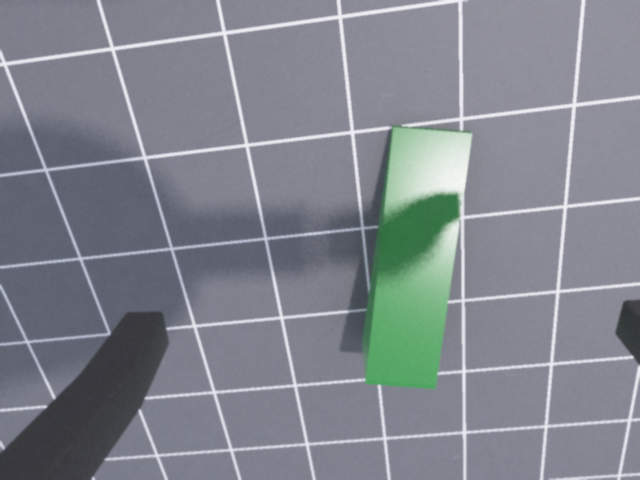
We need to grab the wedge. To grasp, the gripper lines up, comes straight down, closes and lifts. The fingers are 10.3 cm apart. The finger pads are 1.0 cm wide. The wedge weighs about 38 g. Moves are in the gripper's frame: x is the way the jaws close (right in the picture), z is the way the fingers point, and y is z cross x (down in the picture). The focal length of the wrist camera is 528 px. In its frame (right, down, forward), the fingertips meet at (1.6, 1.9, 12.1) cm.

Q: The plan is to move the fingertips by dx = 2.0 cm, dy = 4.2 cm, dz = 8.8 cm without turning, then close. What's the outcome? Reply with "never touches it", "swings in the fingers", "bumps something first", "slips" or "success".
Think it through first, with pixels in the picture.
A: Open fingertips: (292, 281) and (544, 275)
Their height above the table: 0.3 cm
Way in: clear.
The fingers overlap it by 1.7 cm from their tips.
Width at the pads: 2.9 cm
Once gripped, the pads press on it about 5° from head-on.
Weight: about 38 g
Center of mass: (408, 287), 0.1 cm horizontally from the middle of where it's gripped
The pads can hold that.
Answer: success

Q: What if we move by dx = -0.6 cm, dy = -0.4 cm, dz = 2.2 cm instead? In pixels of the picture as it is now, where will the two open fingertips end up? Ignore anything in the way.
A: (165, 266) and (557, 255)

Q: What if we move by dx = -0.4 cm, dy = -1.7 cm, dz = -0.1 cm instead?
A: (131, 268) and (617, 255)
